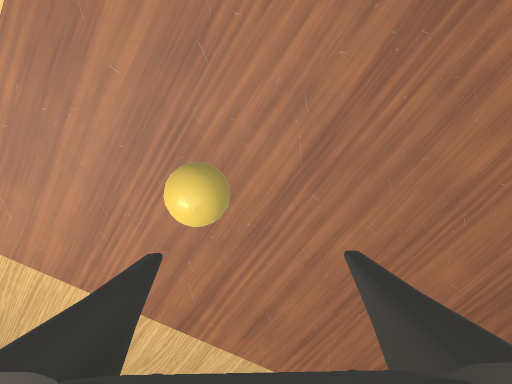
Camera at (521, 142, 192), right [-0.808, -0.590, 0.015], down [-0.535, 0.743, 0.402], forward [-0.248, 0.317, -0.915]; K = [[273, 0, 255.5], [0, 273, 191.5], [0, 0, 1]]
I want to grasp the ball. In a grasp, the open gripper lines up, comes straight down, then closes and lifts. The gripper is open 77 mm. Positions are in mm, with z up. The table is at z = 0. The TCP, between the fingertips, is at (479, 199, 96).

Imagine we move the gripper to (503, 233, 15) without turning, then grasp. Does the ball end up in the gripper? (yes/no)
yes

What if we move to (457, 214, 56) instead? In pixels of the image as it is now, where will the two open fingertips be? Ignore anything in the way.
(204, 248) and (333, 246)

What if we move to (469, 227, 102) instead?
(148, 316) and (321, 313)

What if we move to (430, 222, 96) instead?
(229, 334) and (384, 331)
